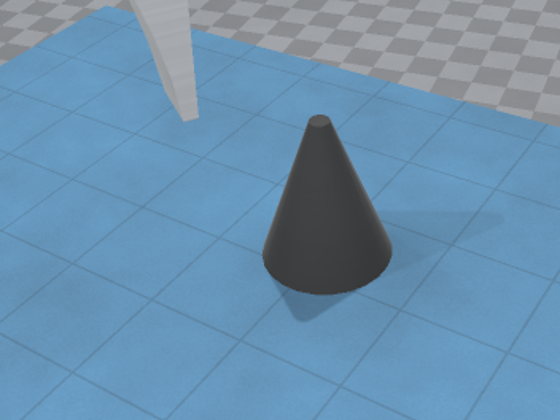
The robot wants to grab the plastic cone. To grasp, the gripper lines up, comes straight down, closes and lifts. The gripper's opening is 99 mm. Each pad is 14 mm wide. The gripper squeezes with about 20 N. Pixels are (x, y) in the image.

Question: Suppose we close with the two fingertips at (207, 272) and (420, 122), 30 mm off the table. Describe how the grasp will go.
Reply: It's held firmly, and lifts cleanly.
